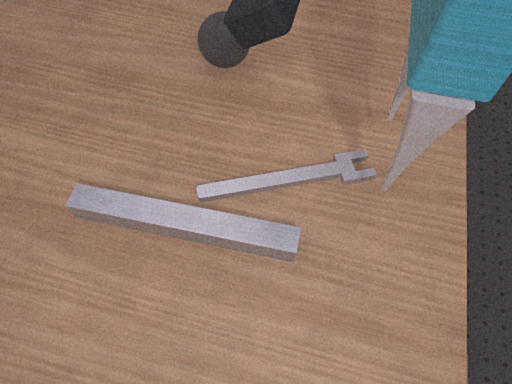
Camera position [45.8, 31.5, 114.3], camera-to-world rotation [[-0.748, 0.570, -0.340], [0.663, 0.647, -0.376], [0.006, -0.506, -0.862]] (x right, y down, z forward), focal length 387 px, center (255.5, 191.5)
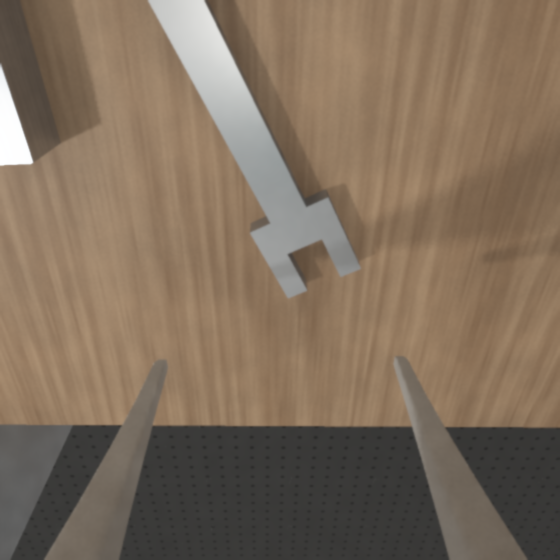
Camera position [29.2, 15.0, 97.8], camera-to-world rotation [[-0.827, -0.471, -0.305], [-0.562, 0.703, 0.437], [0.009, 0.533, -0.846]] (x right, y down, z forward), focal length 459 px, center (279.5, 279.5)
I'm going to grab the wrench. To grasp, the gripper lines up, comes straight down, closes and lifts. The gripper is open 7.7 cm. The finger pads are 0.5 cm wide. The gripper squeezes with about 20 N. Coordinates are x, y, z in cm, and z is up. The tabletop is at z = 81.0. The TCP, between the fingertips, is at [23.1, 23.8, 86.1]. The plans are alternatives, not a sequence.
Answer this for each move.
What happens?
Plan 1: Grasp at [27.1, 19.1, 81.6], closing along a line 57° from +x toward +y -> It's held firmly, and lifts cleanly.
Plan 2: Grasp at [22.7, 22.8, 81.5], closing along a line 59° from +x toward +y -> It's held firmly, and lifts cleanly.
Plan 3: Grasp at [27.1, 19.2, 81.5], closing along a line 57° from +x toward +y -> It's held firmly, and lifts cleanly.
